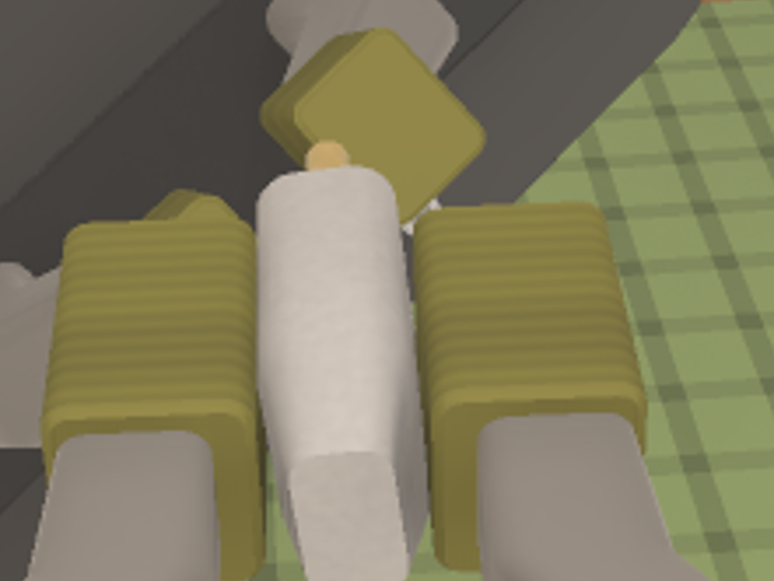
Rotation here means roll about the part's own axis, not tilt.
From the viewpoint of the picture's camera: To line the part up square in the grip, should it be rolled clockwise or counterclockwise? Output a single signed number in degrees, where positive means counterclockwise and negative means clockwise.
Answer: -5
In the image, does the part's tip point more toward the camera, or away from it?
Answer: Away
